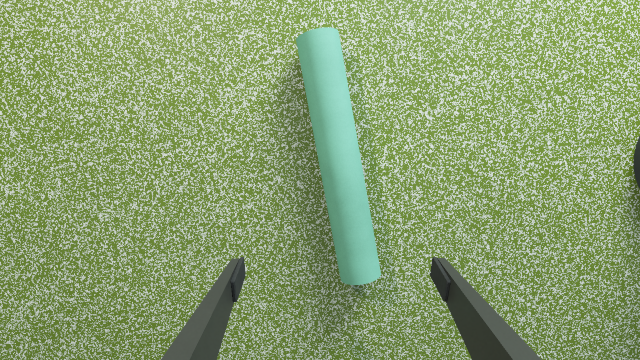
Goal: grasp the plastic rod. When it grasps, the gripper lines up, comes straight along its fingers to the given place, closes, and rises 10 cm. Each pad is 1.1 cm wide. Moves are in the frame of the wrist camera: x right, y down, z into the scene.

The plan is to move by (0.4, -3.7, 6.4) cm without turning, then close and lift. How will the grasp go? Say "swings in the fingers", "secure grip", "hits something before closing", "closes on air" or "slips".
secure grip

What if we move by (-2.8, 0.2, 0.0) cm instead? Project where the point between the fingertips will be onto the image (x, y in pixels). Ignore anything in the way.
(283, 269)

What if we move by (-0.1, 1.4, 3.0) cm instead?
(333, 275)

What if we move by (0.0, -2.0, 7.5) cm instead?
(332, 211)

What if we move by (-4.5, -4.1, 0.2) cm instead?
(249, 186)

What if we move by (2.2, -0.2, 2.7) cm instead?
(373, 250)
